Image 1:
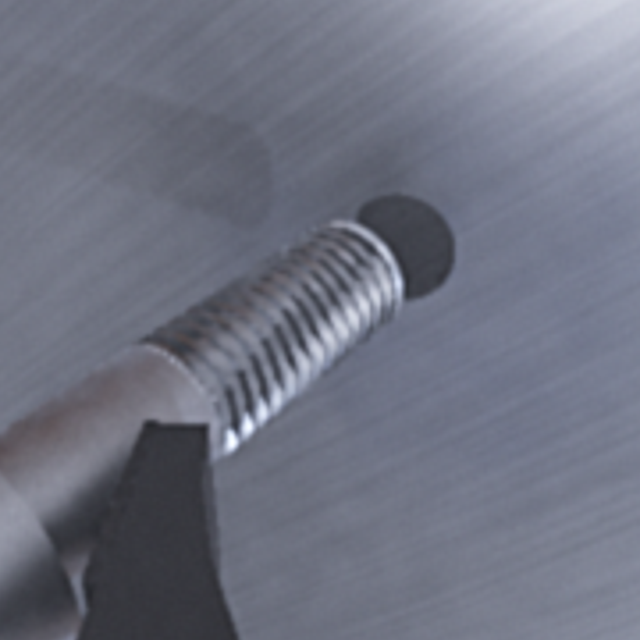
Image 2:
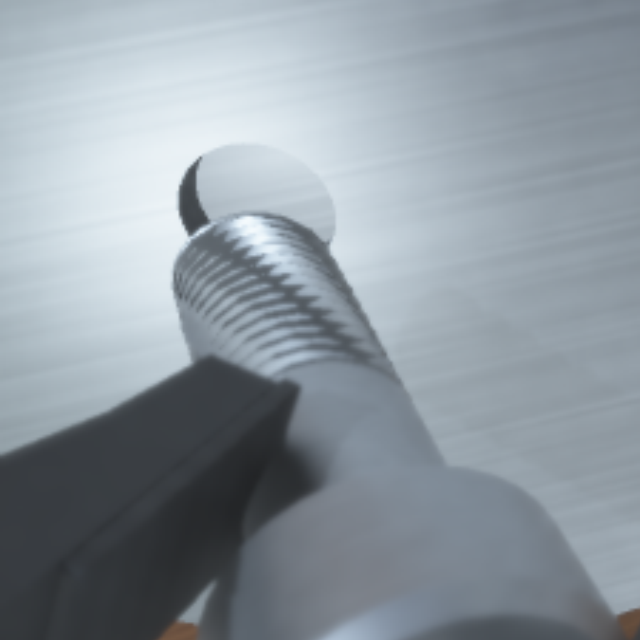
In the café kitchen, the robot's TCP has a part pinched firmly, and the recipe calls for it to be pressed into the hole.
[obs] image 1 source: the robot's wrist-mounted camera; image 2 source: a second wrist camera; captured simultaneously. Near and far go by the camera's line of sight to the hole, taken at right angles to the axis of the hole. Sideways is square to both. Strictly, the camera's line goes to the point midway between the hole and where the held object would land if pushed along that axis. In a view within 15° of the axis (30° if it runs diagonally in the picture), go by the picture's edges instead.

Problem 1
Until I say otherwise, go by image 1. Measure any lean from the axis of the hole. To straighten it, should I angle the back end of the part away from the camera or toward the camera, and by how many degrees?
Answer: Toward the camera, 14 degrees

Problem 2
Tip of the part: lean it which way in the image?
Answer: Left

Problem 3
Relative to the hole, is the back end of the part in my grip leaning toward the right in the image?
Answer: No

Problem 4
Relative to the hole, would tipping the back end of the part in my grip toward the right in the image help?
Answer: Yes

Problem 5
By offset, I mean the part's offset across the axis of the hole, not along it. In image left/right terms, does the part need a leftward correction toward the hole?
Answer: No

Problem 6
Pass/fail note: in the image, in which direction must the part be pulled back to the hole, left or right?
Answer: Right
